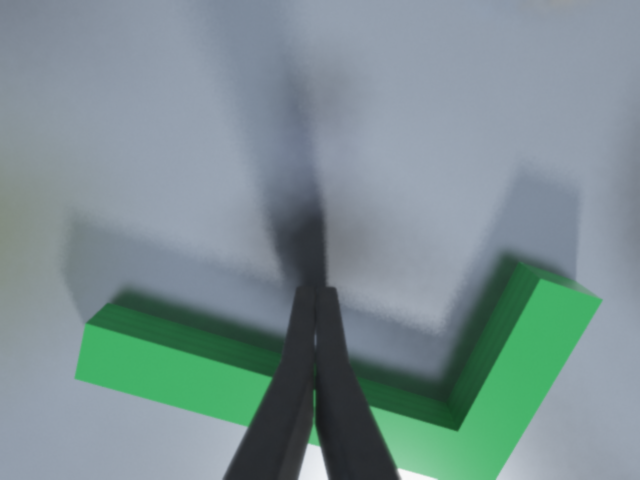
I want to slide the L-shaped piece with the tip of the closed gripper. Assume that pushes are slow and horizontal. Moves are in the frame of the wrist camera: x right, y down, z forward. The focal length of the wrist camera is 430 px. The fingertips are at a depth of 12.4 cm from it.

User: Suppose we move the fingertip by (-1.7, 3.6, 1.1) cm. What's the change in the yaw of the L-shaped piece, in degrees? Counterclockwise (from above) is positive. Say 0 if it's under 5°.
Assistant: 26
